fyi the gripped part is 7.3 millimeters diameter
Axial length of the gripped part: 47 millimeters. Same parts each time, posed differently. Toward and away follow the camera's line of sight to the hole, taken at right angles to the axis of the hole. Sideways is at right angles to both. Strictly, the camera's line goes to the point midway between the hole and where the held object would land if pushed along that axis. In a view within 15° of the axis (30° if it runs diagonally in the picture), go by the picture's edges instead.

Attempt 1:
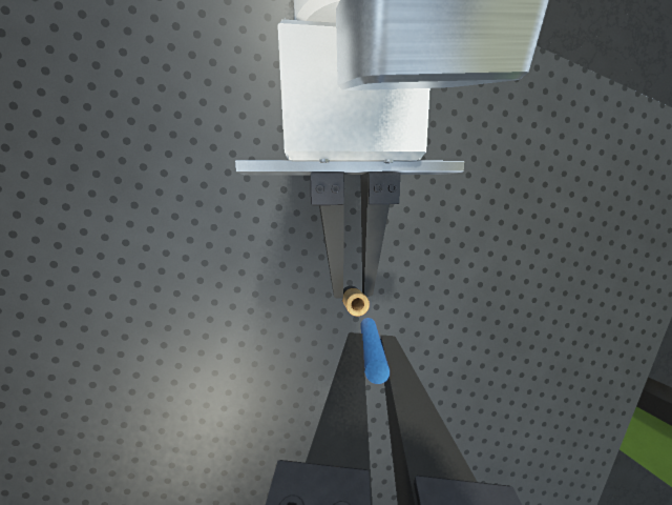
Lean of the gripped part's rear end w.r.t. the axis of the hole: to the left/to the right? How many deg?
Left, 10.6°
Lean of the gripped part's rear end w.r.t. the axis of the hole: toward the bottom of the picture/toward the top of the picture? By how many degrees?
Up, 1.9°
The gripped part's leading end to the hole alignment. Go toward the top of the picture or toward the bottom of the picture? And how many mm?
Up, 5 mm

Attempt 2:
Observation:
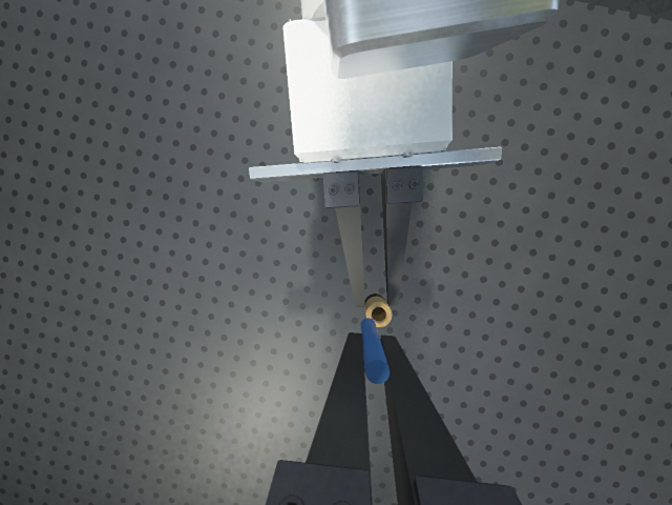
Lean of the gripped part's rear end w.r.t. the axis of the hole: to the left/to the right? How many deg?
0.0°
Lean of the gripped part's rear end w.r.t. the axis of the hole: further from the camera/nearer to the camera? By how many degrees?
0.0°
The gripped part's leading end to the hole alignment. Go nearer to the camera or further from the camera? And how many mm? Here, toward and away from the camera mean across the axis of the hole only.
Nearer, 1 mm

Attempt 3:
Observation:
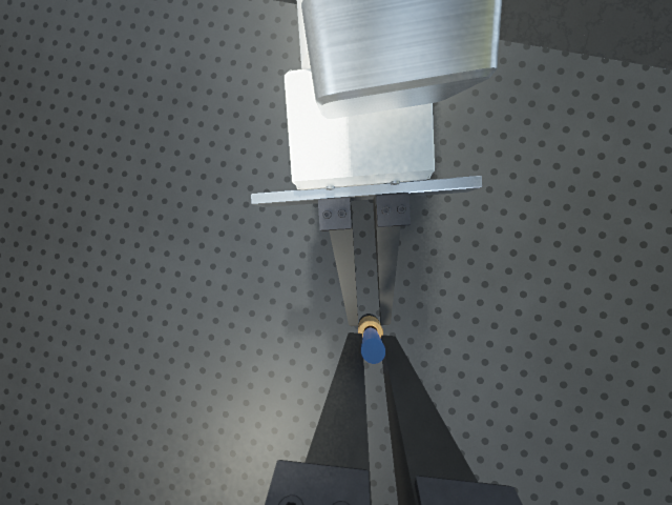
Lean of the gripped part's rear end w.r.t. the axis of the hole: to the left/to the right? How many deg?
Left, 1.6°
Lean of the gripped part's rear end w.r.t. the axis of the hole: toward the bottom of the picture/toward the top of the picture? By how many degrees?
Up, 7.6°
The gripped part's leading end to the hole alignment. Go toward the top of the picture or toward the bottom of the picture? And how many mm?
Down, 2 mm

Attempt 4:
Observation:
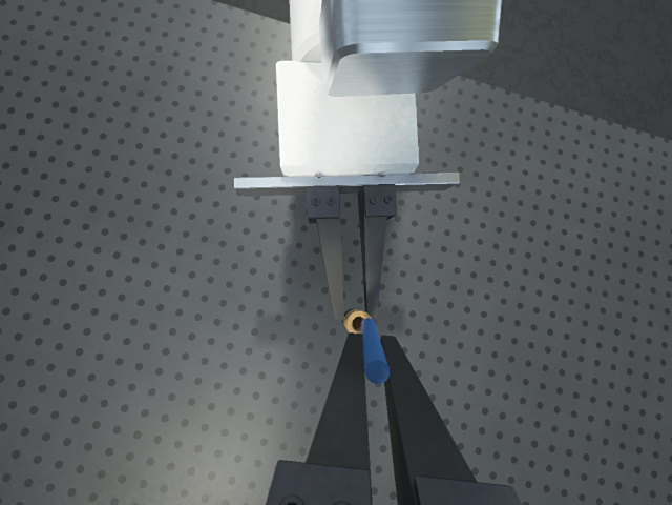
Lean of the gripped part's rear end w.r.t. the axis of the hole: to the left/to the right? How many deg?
Left, 7.8°
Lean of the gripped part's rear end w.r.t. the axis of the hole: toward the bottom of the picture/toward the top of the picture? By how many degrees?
Down, 11.4°
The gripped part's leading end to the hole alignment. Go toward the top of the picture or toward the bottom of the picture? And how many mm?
0 mm

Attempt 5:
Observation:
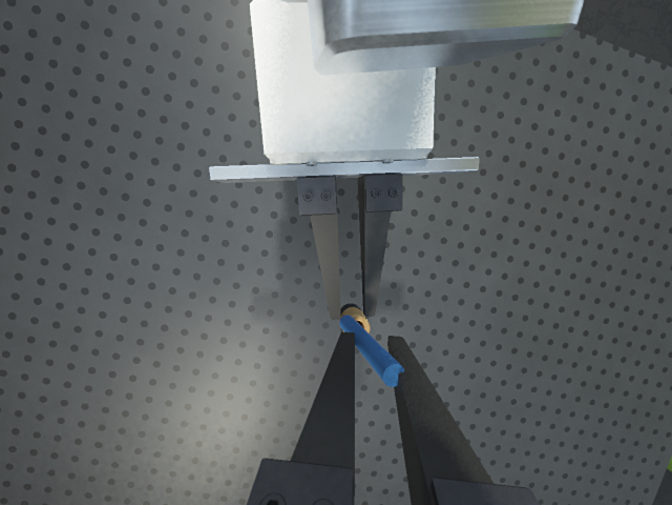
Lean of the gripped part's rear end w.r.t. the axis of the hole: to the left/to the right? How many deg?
Right, 9.3°
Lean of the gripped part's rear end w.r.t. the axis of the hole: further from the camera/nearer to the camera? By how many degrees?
Further, 6.5°
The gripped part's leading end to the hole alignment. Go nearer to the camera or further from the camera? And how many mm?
Further, 5 mm

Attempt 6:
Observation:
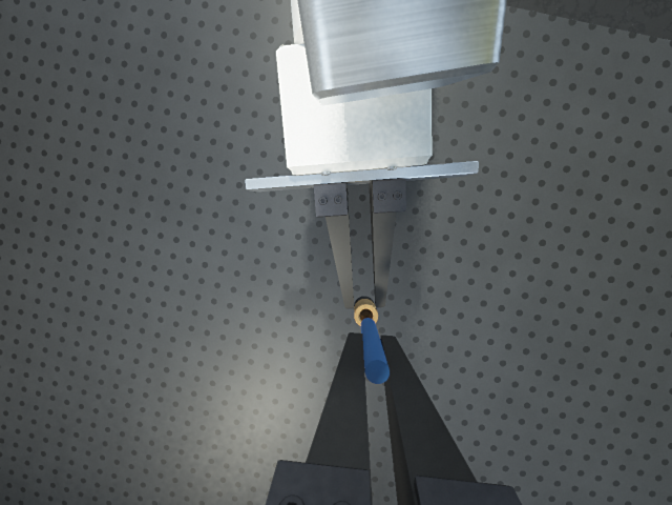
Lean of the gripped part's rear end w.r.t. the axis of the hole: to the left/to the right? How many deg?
0.0°
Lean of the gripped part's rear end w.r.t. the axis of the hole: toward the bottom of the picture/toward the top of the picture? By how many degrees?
0.0°
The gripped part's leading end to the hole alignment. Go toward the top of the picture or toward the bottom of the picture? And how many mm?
0 mm

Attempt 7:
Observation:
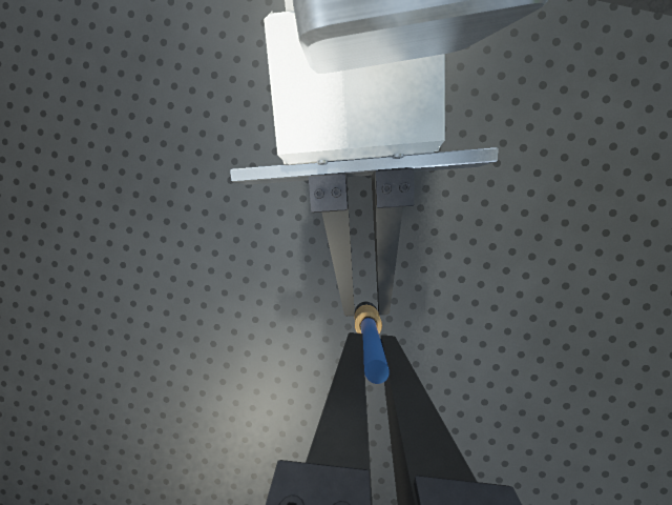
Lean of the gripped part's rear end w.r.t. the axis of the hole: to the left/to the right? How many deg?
Left, 0.4°
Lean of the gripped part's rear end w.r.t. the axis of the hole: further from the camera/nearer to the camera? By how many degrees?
Nearer, 0.1°
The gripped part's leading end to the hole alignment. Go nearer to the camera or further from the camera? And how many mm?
0 mm

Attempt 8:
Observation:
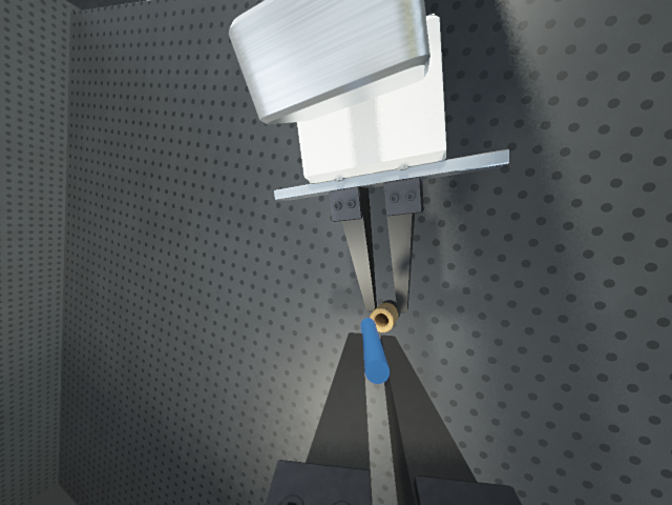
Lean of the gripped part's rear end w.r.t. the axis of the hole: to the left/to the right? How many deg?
Right, 19.4°
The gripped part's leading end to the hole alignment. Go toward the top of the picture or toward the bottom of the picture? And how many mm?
Down, 2 mm
